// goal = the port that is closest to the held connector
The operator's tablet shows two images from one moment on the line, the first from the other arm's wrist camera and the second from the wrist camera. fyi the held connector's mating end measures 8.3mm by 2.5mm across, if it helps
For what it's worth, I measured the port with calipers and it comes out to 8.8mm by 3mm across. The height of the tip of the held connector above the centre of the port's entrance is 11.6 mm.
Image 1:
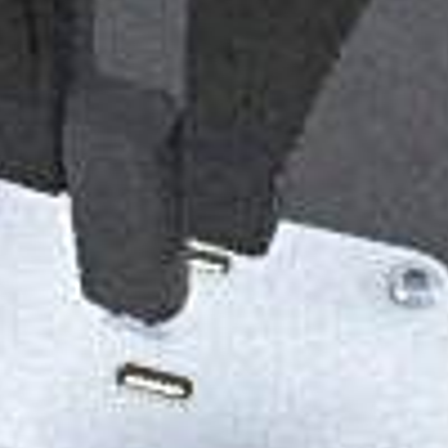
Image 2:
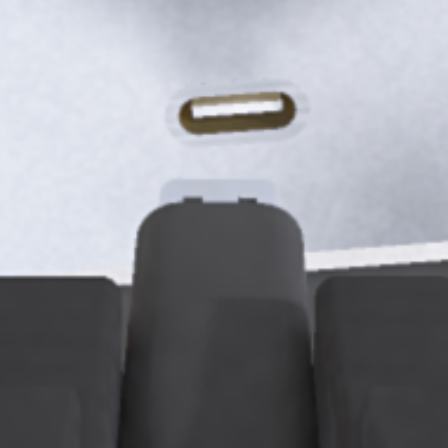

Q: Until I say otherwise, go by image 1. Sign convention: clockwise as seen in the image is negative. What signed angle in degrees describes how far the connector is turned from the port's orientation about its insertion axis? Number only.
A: -5
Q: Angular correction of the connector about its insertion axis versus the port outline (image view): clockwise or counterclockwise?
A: counterclockwise
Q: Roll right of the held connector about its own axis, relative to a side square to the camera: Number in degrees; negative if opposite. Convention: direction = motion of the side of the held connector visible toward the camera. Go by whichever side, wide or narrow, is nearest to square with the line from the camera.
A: -26
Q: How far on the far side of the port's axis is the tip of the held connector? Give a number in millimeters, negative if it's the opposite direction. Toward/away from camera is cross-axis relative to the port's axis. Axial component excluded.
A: 0
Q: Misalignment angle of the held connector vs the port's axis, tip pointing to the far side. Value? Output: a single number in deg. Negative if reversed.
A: 2
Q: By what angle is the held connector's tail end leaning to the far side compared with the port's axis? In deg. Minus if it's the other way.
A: -2
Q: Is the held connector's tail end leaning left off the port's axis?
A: yes
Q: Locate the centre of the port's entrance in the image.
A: (154,381)
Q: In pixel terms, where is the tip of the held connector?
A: (138,325)
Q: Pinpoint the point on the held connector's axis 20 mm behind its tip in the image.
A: (130,211)
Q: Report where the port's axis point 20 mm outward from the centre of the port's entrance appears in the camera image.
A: (153,274)
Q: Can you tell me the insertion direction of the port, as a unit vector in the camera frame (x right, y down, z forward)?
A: [-0.05, 0.68, 0.73]
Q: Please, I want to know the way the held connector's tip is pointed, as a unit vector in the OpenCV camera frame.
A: [-0.02, 0.65, 0.76]
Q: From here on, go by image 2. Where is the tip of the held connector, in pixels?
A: (220,193)
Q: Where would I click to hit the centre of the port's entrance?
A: (237,113)
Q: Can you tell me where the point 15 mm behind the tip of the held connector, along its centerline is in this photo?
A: (219,315)
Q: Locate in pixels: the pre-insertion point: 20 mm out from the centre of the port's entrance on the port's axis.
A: (242,240)
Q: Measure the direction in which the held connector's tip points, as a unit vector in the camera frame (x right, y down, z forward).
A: [0.00, -0.27, 0.96]
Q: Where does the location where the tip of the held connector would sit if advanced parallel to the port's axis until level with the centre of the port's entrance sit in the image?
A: (218,124)
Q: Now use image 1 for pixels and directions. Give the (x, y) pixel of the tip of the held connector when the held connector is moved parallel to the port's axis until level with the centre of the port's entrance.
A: (139,384)
